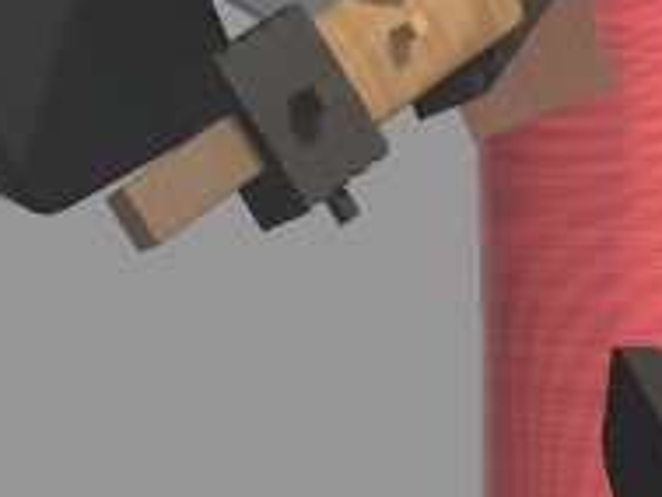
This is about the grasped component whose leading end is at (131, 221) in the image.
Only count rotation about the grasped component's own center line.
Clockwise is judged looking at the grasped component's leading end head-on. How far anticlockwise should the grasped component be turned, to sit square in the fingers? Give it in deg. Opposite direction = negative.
-15.0
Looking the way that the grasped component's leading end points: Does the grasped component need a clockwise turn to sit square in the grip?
No
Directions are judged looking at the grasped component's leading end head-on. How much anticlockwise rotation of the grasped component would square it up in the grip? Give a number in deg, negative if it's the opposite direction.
-15.0
